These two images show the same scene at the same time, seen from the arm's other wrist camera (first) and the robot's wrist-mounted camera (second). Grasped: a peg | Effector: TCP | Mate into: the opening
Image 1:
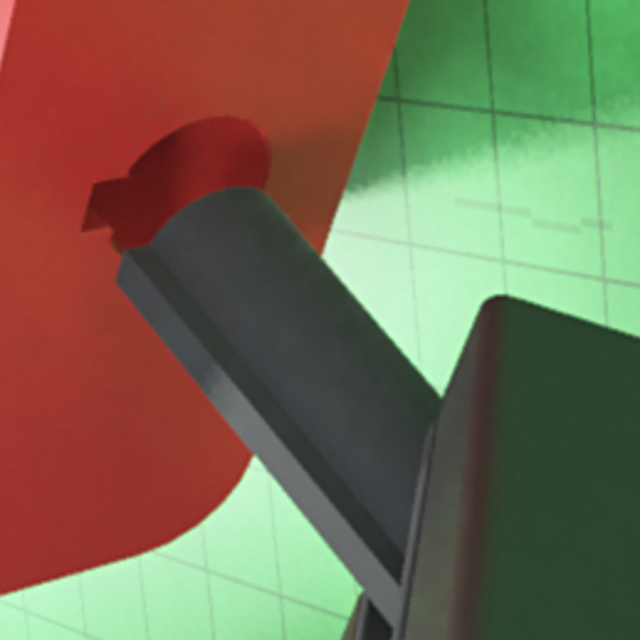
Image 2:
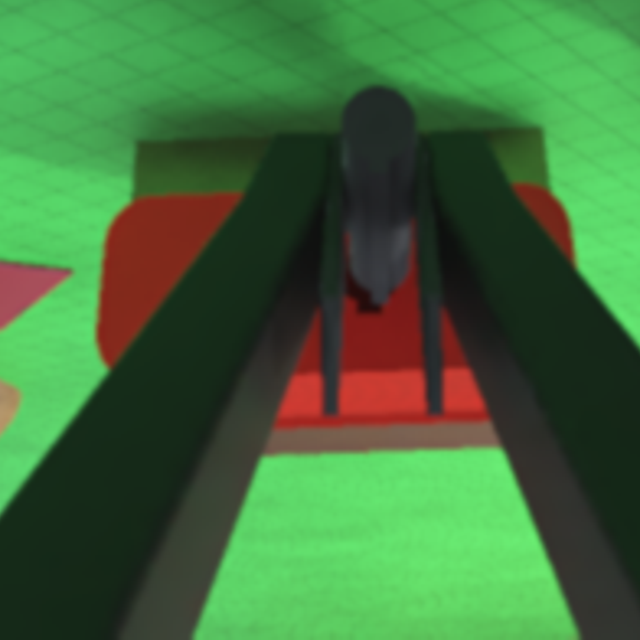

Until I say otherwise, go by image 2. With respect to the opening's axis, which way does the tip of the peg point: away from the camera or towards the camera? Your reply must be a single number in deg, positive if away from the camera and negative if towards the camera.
0
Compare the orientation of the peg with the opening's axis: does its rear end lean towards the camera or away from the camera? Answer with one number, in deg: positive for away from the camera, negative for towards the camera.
0
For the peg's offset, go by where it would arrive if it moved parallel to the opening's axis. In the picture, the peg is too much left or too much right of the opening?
Too much right
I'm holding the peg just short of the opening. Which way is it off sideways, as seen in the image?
Right.
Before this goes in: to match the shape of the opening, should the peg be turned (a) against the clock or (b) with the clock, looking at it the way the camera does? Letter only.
a
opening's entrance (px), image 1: [190, 191]
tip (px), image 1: [209, 248]
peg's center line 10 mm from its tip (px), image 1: [326, 389]
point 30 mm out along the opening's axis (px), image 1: [566, 637]
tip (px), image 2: [380, 260]
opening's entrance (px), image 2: [368, 266]
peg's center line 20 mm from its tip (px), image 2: [379, 206]
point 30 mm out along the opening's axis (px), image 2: [364, 182]
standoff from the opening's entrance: 2.4 mm
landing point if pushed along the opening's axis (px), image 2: [380, 265]
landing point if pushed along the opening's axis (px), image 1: [182, 216]
